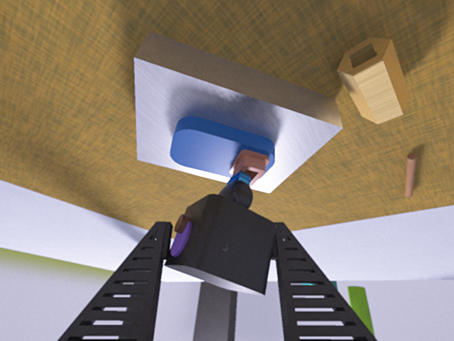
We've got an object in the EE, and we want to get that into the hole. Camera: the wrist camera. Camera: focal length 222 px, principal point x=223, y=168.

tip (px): x=240, y=176
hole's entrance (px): x=247, y=176
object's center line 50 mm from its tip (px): x=214, y=267
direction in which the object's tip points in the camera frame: [0.27, -0.81, 0.51]
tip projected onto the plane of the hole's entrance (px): x=240, y=174
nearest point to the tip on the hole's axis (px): x=247, y=178

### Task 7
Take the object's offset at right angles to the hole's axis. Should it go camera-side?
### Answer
No.

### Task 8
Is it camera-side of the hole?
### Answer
Yes.

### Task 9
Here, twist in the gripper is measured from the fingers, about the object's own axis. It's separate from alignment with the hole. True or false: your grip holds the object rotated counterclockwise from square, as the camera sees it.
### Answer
False

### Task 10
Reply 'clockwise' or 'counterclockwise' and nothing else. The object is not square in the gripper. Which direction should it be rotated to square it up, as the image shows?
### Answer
counterclockwise

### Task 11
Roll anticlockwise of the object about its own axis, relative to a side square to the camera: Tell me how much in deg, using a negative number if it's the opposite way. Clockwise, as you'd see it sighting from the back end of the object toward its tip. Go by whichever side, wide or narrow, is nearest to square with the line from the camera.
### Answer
-25

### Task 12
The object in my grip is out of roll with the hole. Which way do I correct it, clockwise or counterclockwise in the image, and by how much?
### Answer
Counterclockwise, by 12°.

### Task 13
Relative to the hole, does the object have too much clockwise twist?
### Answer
Yes.

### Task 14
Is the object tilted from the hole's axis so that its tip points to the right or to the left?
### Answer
right

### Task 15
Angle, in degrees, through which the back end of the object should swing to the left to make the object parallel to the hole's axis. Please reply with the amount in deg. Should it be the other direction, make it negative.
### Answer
-10

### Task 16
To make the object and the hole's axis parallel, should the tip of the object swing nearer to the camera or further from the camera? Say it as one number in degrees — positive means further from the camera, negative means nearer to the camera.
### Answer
+1

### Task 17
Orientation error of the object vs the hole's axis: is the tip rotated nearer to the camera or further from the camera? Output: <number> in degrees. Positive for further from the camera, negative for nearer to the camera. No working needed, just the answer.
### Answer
-1
